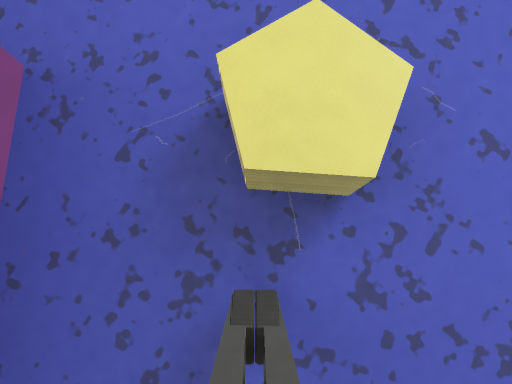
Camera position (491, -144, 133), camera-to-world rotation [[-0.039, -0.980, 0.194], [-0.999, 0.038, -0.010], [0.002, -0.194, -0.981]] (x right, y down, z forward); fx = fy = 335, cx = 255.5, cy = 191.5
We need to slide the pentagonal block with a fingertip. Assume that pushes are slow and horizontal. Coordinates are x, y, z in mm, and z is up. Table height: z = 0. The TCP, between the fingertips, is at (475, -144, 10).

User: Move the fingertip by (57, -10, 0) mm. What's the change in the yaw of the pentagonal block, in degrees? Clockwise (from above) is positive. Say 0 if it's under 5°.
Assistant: 6

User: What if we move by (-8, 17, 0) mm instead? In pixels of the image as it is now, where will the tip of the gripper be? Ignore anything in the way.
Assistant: (206, 332)

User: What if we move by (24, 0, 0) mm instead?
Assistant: (252, 237)

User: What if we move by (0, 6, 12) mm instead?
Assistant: (236, 311)
